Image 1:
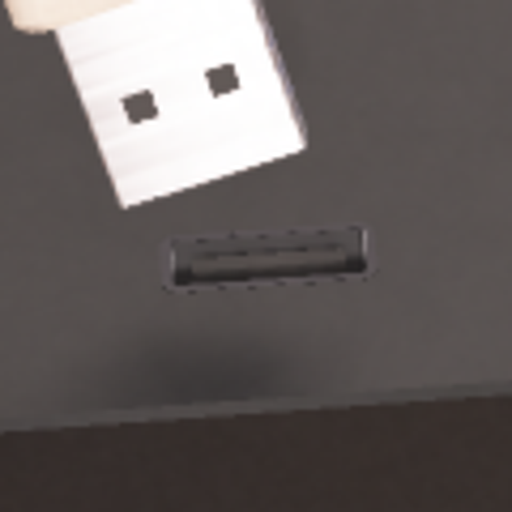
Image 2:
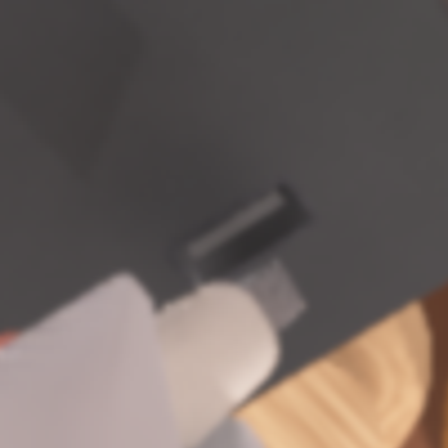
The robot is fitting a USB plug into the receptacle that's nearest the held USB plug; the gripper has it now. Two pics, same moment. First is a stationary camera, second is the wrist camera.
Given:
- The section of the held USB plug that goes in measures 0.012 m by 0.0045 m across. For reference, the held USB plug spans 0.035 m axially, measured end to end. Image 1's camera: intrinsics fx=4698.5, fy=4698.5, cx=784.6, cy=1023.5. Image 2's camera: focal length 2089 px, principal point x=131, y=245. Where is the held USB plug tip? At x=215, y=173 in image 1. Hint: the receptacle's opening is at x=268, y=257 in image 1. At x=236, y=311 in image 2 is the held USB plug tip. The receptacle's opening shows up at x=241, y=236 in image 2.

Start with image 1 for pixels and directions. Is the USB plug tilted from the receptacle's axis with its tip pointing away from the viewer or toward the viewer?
toward
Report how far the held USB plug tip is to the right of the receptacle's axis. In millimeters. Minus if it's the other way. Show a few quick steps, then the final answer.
Tip at x=215, y=173, receptacle at x=268, y=257
Gap along the axis ≈ 8.0 mm
Pushed straight in, it lands at x=226, y=280
Its miss has a component of 43.9 px to the left
Scale that way ≈ 16.01 px/mm
Offset = 43.9 / 16.01 = 2.7 mm
So: -2.7
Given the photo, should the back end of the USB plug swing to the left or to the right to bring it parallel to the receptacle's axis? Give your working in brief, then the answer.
Tip at x=215, y=173
10 mm back along its center line: x=158, y=18
If it were straight, that would be at x=202, y=33
The difference has a component of 42.5 px to the left
At about 16.71 px/mm, that's 42.5 / 16.71 = 2.5 mm
Its back end leans asin(2.5 / 10) = 14° that way, so its tip points to the right
So: right
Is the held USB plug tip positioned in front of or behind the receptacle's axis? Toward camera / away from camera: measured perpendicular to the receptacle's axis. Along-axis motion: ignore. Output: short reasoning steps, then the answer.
Image 1: tip at x=215, y=173, receptacle at x=268, y=257
Image 2: tip at x=236, y=311, receptacle at x=241, y=236
Let g be the gap along the axis, d the offset away from image 1's camera, and s the offset to the right in image 1
s ≈ -2.7 mm
In image 1 it looks 5.3 mm out along the axis: 0.81 g + 0.58 d = 5.3
In image 2 it looks 6.3 mm out along the axis: 0.45 g - 0.81 d - 0.38 s = 6.3
Solving: g = 8.0 mm, d = -2.1 mm
So: in front
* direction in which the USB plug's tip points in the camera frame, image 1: [0.30, 0.86, 0.41]
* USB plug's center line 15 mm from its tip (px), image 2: x=171, y=368
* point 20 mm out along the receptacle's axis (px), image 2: x=261, y=346
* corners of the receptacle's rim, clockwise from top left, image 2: x=170, y=253, x=284, y=180, x=314, y=219, x=199, y=291
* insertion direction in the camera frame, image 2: [-0.03, -0.44, 0.90]
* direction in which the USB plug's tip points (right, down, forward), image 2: [0.39, -0.28, 0.88]
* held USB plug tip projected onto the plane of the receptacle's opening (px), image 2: x=229, y=269
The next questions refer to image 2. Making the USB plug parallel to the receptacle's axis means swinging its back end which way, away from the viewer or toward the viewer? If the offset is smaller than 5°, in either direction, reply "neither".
away
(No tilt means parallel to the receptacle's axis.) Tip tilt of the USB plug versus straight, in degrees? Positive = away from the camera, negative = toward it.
+13°
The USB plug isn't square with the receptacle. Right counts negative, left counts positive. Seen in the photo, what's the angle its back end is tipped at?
23°
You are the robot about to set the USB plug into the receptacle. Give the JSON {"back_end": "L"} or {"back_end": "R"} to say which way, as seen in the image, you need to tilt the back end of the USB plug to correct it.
{"back_end": "R"}
